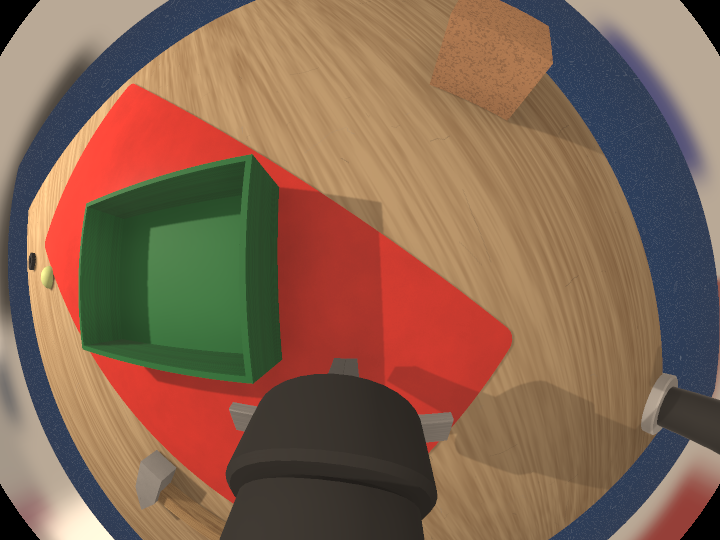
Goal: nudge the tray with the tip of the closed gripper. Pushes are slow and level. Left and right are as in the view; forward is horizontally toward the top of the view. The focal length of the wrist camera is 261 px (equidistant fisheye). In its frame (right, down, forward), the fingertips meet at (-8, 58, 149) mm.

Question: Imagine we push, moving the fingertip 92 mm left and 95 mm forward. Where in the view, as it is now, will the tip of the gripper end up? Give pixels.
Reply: (214, 216)

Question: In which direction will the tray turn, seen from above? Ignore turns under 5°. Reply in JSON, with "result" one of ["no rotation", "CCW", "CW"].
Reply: {"result": "CCW"}

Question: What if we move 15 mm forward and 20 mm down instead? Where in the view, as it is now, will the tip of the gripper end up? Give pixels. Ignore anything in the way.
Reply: (348, 336)

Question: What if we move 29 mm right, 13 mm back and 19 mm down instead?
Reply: (391, 376)
